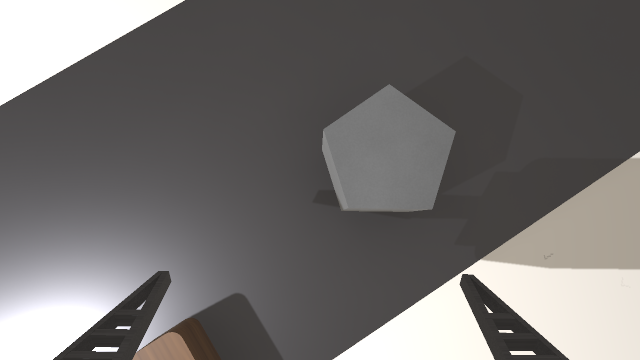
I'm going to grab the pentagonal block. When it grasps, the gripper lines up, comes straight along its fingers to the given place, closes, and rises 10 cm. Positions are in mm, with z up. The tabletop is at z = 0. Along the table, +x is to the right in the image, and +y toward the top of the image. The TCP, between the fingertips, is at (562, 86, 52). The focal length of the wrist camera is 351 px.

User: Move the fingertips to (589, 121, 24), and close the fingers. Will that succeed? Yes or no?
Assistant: Yes

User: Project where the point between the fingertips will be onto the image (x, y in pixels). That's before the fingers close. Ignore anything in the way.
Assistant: (376, 190)

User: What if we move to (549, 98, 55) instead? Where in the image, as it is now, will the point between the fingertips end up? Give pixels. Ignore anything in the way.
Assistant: (279, 246)

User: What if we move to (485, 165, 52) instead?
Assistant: (117, 69)
